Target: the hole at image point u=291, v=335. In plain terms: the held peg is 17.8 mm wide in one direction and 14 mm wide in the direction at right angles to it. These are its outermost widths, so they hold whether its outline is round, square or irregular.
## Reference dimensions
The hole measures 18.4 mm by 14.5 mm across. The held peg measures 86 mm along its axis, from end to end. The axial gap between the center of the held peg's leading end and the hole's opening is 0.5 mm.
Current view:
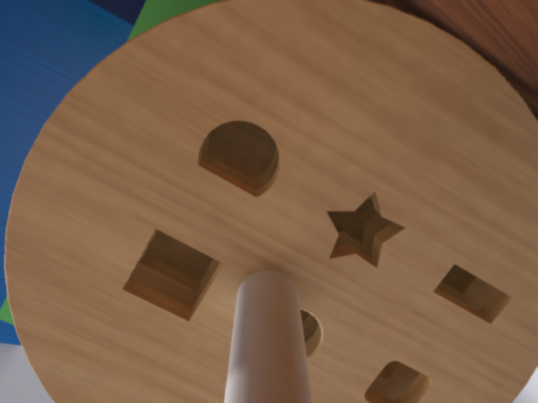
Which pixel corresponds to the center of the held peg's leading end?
(267, 297)
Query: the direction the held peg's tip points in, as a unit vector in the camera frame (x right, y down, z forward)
[-0.01, -0.32, 0.95]
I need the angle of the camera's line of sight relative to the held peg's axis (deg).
31.6
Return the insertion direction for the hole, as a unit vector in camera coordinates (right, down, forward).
[-0.03, -0.28, 0.96]
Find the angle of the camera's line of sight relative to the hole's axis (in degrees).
34.3
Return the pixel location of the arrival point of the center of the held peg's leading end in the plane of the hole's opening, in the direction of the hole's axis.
(267, 296)
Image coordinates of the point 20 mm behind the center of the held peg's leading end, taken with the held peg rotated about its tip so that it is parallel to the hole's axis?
(269, 338)
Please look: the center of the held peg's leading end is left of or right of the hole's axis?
Left
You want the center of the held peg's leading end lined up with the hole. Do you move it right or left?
Right
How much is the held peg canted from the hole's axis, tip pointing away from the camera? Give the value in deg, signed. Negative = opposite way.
-2.3
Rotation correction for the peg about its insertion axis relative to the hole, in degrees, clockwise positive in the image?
+31.0
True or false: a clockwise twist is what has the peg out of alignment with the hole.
False
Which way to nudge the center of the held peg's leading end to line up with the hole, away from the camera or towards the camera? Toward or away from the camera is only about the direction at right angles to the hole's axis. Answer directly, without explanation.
Away
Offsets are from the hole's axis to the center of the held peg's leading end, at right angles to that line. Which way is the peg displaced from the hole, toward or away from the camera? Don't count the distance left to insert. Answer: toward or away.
toward
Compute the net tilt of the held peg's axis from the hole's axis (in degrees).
2.7
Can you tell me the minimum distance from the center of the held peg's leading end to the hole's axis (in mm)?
15.1
